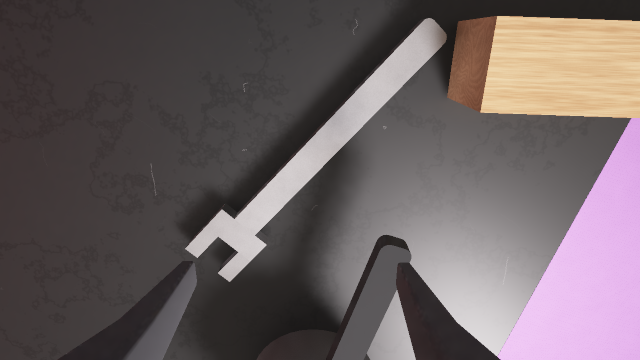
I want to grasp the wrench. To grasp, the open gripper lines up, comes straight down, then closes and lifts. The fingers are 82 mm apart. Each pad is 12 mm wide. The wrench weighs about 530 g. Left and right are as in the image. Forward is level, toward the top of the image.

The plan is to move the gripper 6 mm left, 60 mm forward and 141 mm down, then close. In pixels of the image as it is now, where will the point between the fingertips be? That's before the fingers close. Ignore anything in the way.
(299, 84)

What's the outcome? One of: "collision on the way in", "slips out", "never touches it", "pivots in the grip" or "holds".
collision on the way in
